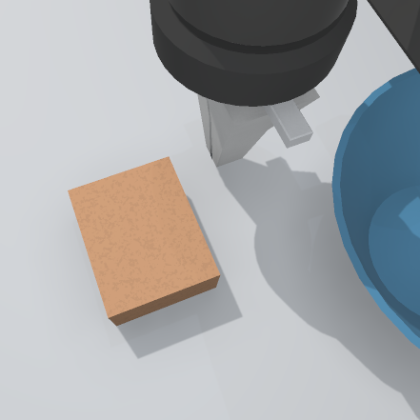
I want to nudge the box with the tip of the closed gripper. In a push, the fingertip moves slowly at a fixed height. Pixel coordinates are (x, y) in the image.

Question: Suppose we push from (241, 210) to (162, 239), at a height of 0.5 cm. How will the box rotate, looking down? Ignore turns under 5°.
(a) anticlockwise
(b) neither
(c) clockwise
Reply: b
